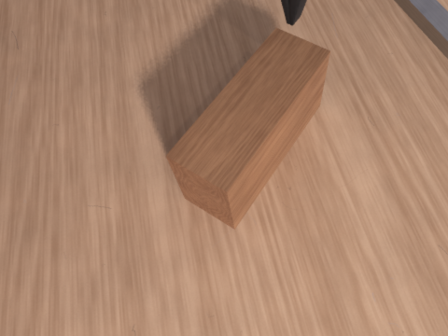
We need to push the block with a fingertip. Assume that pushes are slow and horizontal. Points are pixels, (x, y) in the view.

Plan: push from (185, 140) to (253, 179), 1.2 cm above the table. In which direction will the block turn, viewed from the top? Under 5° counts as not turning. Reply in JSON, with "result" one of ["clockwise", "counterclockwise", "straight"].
{"result": "counterclockwise"}

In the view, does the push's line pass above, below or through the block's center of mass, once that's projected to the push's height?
Below it

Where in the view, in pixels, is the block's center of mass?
(255, 126)

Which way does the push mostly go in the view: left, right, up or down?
right
